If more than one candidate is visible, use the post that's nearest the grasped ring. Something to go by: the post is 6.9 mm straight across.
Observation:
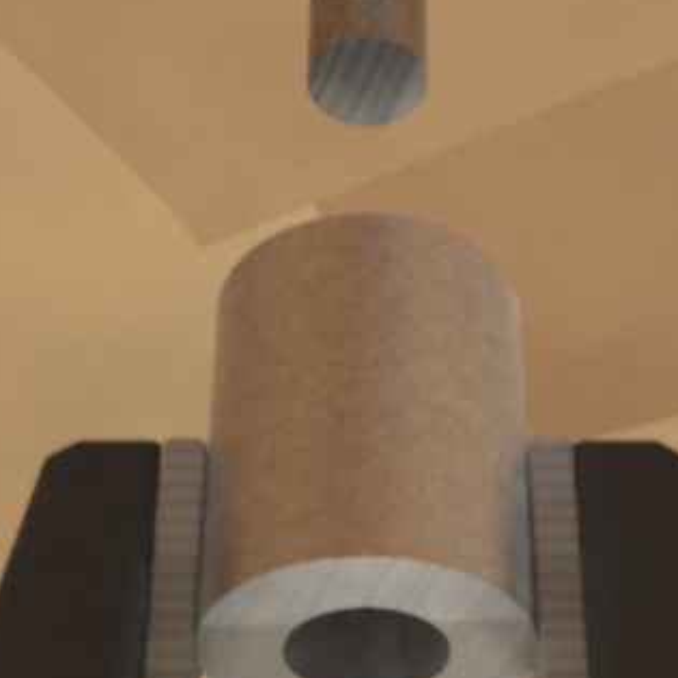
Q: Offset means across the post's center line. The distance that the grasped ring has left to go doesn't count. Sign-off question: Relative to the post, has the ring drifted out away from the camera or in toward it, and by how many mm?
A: Out away from the camera, 4.0 mm
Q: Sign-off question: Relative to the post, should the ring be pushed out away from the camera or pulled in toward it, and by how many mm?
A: In toward the camera, 4.0 mm
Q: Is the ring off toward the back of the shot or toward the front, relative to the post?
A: Toward the back
